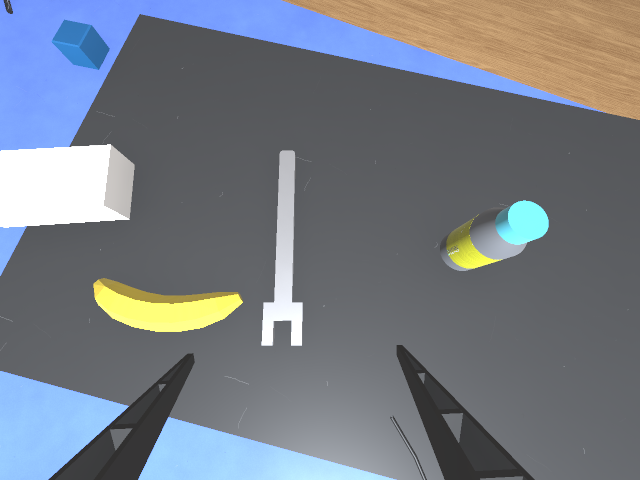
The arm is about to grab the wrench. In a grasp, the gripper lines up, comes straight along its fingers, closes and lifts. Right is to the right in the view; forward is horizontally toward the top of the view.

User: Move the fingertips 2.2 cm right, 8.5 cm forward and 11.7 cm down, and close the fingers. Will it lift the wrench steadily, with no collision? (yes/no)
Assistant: yes
